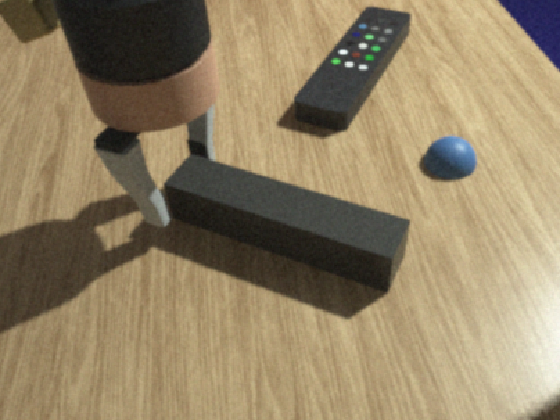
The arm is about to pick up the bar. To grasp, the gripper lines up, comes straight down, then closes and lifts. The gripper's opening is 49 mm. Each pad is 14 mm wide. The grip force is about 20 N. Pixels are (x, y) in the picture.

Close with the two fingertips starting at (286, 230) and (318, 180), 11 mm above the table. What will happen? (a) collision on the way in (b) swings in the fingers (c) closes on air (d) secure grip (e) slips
a
